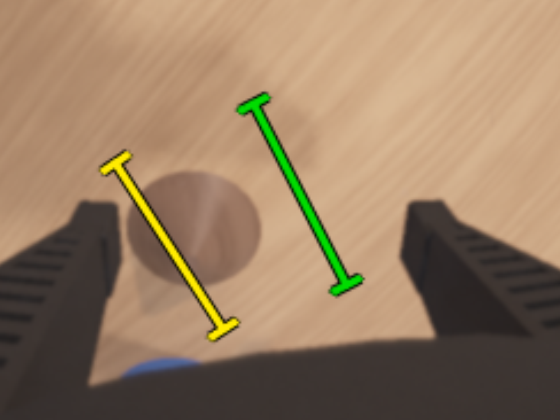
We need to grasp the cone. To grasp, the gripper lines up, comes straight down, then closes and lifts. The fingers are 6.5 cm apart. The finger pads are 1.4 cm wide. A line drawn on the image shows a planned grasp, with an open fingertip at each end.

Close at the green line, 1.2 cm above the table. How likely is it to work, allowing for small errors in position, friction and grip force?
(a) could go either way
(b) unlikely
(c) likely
b
